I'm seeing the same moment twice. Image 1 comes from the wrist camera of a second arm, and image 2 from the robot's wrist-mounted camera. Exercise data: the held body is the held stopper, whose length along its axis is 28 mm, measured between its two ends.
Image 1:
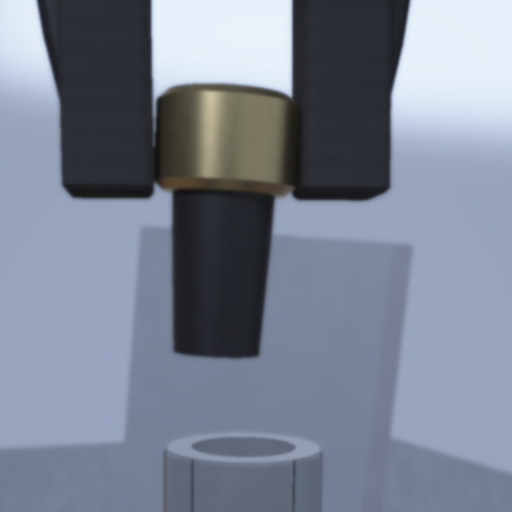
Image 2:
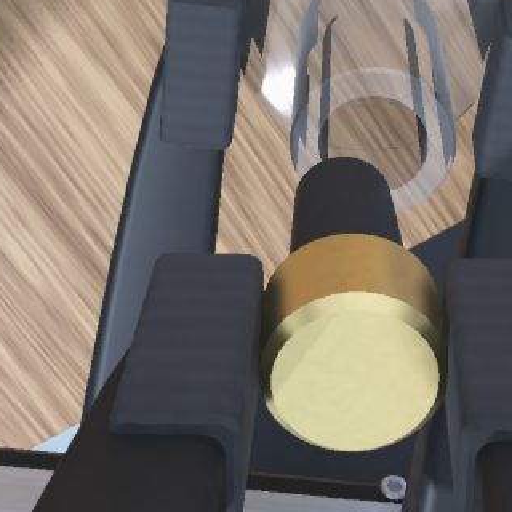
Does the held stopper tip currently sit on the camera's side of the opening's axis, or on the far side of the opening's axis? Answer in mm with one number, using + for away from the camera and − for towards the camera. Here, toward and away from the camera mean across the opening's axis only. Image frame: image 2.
0.3
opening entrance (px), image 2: (373, 145)
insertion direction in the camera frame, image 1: [-0.01, 0.99, 0.13]
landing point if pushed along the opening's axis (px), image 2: (343, 148)

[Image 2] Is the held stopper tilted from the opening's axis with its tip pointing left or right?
left
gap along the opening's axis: 10.7 mm

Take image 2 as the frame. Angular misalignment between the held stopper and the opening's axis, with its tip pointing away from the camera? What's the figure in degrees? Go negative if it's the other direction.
-0.6
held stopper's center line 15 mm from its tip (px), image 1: (222, 216)
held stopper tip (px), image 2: (342, 199)
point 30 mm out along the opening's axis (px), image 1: (247, 177)
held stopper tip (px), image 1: (216, 353)
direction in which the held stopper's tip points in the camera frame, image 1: [-0.05, 0.99, 0.14]
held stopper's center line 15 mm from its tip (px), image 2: (348, 287)
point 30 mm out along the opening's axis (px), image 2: (380, 311)
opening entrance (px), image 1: (243, 446)
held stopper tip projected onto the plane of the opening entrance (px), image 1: (215, 447)
